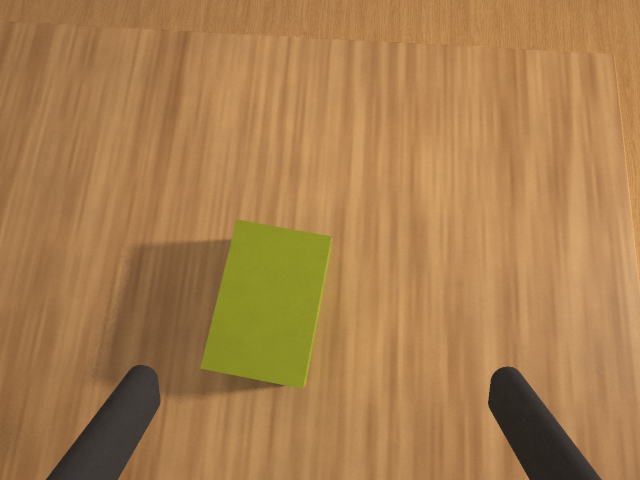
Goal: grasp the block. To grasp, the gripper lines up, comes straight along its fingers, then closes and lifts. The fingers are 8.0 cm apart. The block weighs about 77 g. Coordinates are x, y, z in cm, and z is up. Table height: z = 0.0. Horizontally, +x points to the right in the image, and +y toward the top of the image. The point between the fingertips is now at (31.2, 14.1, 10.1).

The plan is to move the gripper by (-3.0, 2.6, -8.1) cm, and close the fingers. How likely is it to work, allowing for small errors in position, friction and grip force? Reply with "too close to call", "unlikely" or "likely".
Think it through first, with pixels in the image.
Open fingertips: (163, 308) and (345, 309)
Their height above the table: 2.1 cm
Way in: clear.
The fingers overlap it by 1.8 cm from their tips.
Width at the pads: 4.4 cm
Once gripped, the pads press on it about 10° from head-on.
Weight: about 77 g
Center of mass: (272, 304)
The pads can hold that.
Answer: likely

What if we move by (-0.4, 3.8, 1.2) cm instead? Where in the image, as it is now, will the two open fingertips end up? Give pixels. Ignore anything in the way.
(141, 224) and (473, 225)

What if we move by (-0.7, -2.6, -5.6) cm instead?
(191, 451) and (416, 453)
